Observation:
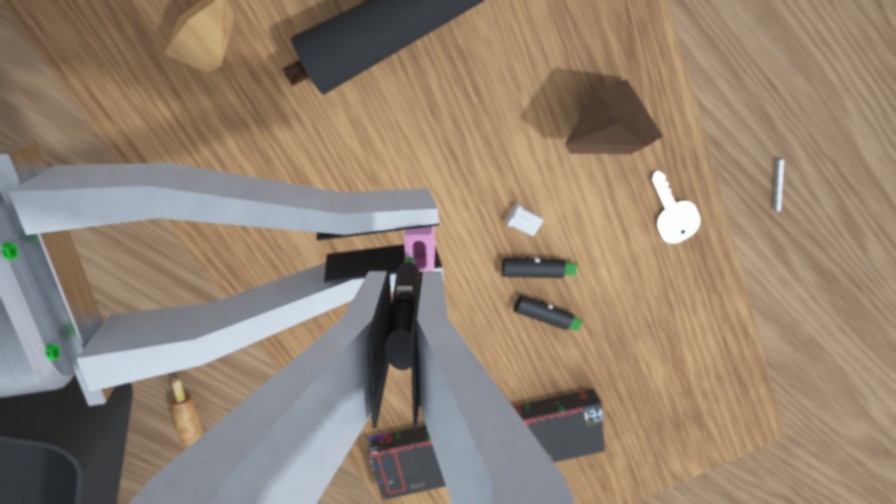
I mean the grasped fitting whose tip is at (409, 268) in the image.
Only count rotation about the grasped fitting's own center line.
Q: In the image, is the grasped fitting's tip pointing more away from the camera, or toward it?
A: away
